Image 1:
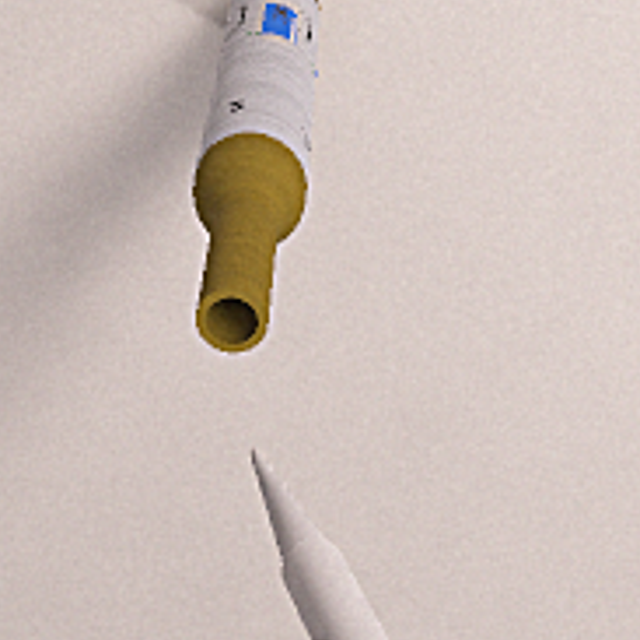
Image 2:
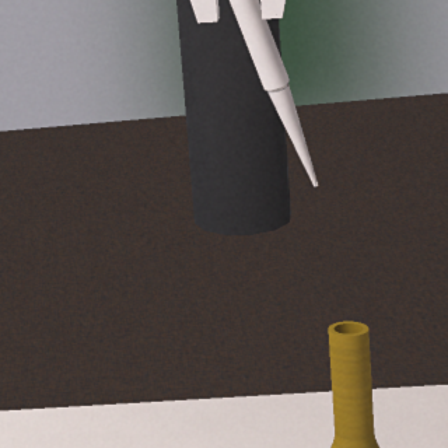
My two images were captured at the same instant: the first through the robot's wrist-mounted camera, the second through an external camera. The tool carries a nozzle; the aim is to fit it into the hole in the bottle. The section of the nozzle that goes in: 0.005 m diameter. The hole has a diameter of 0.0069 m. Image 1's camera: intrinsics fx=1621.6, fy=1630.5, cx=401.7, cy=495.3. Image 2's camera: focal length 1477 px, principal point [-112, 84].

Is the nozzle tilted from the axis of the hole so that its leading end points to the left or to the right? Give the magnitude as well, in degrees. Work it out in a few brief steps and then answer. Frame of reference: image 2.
Leading end at [316, 185]
30 mm back along its center line: [272, 73]
If it were straight, that would be at [308, 61]
The difference has a component of 36.4 px to the left
At about 4.46 px/mm, that's 36.4 / 4.46 = 8.2 mm
Its rear end leans asin(8.2 / 30) = 16° that way, so its leading end points to the right
Answer: Right, 16°
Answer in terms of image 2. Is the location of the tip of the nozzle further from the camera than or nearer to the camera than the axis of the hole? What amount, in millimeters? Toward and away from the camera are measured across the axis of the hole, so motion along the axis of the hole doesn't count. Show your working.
Image 2: leading end at [316, 185], hole at [348, 328]
Image 1: leading end at [253, 451], hole at [231, 321]
Let g be the gap along the axis, d the offset away from image 2's camera, and s the offset to the right in image 2
s ≈ -5.5 mm
In image 2 it looks 33.4 mm out along the axis: 0.93 g + 0.38 d = 33.4
In image 1 it looks 13.5 mm out along the axis: 0.48 g + 0.85 d + 0.2 s = 13.5
Solving: g = 37.6 mm, d = -4.0 mm
Answer: Nearer, 4.0 mm
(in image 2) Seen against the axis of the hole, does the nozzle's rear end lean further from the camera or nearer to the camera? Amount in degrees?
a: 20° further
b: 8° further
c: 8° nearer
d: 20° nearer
c
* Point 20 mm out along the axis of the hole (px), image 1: [220, 402]
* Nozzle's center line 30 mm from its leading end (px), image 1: [320, 582]
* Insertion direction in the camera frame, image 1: [-0.02, -0.57, 0.82]
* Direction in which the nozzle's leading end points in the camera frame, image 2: [0.41, 0.88, 0.24]
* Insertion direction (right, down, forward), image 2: [0.12, 0.97, 0.20]
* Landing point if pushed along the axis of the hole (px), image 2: [325, 335]
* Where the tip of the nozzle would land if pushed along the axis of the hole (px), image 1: [270, 288]
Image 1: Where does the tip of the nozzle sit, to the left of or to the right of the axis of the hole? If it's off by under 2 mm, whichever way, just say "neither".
Right
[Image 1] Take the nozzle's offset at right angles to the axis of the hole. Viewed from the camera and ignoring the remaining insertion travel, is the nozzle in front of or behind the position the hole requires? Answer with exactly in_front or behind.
in_front
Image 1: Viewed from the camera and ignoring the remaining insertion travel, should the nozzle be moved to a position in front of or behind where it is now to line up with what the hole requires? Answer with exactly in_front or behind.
behind
